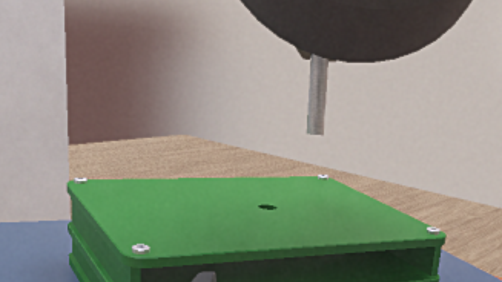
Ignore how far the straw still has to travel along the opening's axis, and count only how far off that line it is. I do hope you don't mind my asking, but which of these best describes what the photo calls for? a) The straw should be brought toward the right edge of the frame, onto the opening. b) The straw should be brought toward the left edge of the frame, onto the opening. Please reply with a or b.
b
